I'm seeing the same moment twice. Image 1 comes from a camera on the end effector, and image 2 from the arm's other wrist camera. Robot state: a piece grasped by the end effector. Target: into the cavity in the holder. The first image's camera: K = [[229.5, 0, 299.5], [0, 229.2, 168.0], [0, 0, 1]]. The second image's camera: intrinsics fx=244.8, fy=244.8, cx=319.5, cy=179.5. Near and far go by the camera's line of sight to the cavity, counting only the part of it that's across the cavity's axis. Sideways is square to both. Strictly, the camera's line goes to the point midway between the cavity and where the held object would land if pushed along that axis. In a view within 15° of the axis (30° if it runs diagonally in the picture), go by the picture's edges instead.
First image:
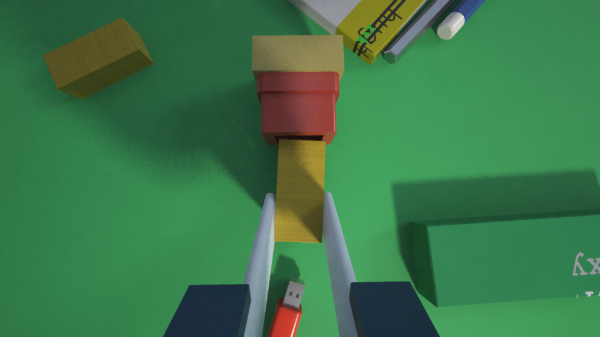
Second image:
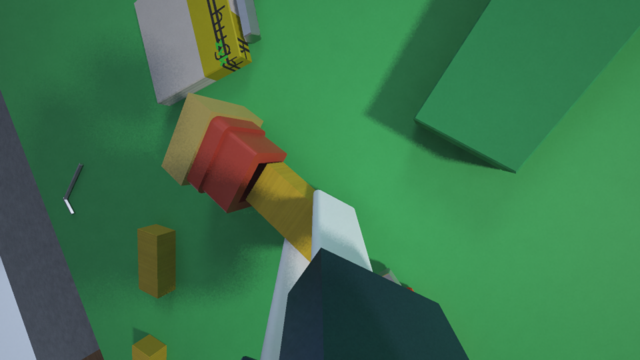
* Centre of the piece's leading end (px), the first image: (302, 142)
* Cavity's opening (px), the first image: (298, 139)
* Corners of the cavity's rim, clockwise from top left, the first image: (274, 135), (323, 135), (320, 142), (277, 143)
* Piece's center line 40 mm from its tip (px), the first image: (298, 223)
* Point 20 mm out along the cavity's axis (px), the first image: (299, 180)
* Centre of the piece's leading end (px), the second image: (264, 180)
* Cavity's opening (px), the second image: (258, 182)
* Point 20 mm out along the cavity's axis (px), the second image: (288, 207)
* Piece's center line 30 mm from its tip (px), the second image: (309, 221)
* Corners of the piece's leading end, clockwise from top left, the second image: (267, 163), (282, 161), (262, 194), (245, 199)
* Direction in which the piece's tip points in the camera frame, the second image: [-0.74, -0.63, 0.23]
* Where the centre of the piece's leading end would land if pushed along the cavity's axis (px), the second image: (262, 178)
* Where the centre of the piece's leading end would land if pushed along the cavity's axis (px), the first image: (302, 140)
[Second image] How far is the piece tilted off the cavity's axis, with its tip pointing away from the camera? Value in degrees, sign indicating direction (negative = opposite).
-3.4
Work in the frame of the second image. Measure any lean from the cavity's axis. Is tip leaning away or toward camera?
toward
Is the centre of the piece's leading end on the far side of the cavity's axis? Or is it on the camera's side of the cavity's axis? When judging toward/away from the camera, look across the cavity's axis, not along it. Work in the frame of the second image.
Far side
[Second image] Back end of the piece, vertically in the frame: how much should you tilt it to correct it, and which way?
1.9°, up
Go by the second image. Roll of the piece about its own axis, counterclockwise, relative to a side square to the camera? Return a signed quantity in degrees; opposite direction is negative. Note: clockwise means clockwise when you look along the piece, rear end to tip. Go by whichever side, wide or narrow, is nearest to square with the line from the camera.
29.2
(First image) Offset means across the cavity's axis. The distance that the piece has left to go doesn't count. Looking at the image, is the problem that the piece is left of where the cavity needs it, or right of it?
It's right of it.
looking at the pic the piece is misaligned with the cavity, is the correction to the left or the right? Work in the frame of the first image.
to the left
